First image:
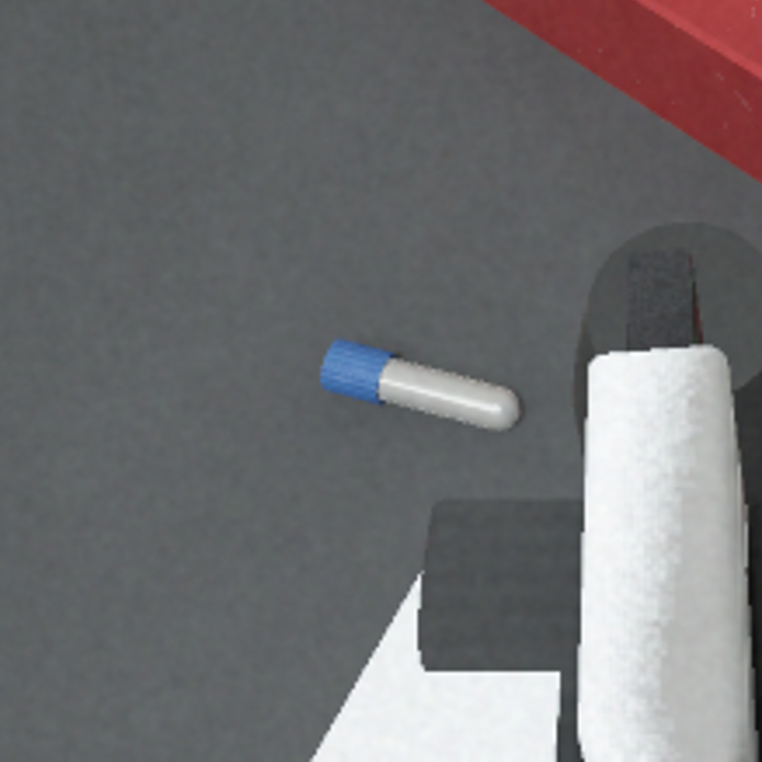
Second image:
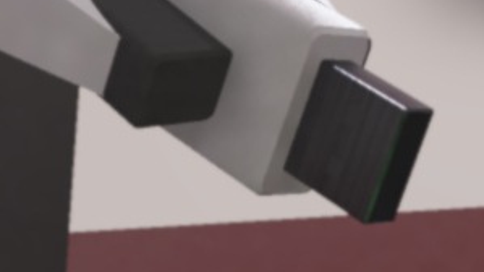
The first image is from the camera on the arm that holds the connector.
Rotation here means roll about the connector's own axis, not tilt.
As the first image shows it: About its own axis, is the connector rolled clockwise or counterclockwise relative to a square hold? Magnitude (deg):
counterclockwise, 7°
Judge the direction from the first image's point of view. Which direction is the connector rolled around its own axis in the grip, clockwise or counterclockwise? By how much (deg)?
counterclockwise, 7°
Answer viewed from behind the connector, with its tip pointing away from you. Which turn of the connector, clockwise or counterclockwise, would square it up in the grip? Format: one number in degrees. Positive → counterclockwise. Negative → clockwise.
-7
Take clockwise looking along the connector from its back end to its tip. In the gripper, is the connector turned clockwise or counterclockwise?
counterclockwise
